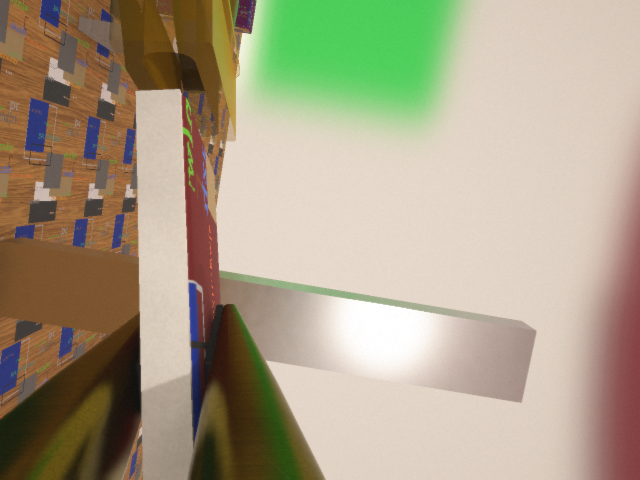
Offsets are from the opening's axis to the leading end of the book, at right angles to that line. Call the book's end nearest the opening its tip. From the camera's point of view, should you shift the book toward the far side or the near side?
The far side
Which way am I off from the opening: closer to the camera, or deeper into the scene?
Closer to the camera.
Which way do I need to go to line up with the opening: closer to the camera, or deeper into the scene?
Deeper into the scene.
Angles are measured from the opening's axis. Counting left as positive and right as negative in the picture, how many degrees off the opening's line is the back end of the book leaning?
-3°
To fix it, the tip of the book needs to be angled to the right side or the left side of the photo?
It needs to be angled to the right side.
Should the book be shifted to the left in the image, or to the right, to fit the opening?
It should be shifted to the right.
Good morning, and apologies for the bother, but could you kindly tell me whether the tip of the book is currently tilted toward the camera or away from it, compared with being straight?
Away
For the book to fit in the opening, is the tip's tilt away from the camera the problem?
Yes
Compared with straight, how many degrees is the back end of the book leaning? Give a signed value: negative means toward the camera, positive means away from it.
-5°
